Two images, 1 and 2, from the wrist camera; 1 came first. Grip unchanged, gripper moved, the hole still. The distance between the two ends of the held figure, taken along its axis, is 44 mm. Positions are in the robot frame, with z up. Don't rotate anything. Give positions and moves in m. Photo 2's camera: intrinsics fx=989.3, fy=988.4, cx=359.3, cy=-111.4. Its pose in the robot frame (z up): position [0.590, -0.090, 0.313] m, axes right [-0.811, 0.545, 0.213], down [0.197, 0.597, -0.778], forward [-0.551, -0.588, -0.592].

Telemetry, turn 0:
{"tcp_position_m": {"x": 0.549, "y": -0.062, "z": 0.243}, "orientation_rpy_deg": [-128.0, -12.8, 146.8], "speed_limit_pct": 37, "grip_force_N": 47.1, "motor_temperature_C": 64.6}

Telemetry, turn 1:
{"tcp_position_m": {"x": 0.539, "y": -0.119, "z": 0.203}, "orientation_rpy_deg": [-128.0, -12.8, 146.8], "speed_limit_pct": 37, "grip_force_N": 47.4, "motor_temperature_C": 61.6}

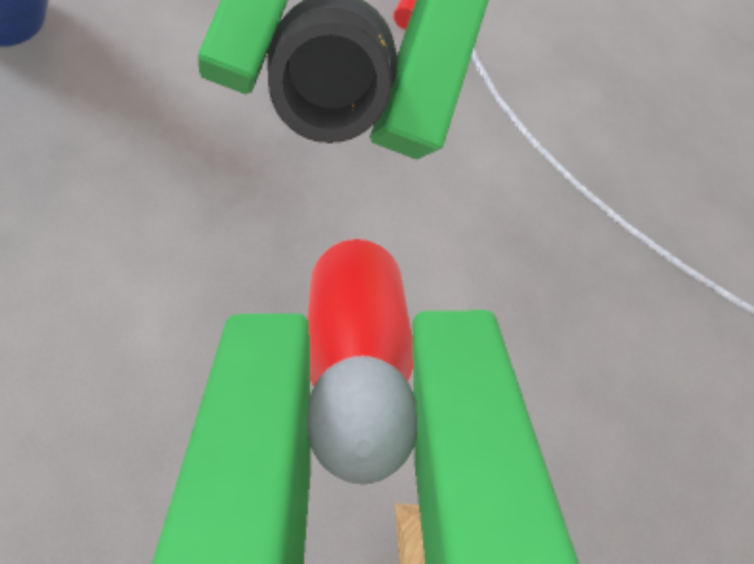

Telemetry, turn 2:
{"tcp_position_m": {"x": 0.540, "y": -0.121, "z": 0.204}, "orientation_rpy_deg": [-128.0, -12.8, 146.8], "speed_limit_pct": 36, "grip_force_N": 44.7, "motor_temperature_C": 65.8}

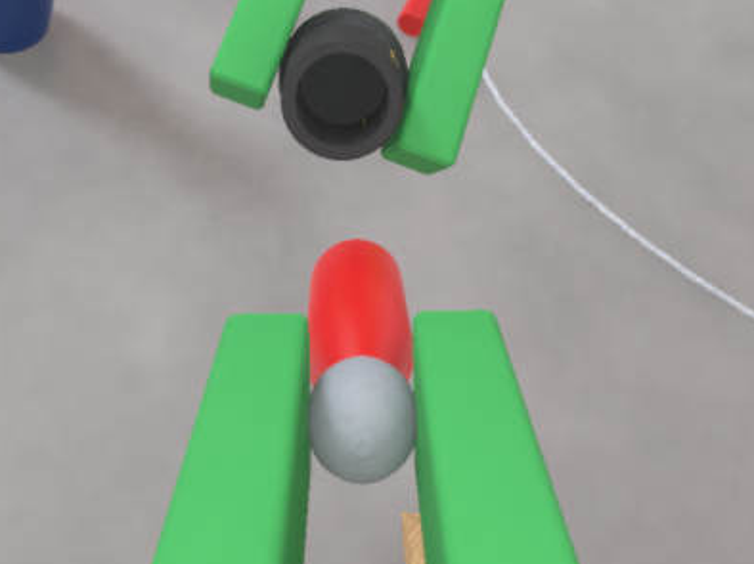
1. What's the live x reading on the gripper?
0.540 m
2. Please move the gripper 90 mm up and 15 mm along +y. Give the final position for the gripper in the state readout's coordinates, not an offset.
{"x": 0.540, "y": -0.106, "z": 0.294}
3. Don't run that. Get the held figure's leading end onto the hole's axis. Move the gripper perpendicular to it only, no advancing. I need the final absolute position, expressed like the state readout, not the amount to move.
{"x": 0.536, "y": -0.138, "z": 0.224}
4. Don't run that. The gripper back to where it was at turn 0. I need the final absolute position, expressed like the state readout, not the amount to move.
{"x": 0.549, "y": -0.062, "z": 0.243}
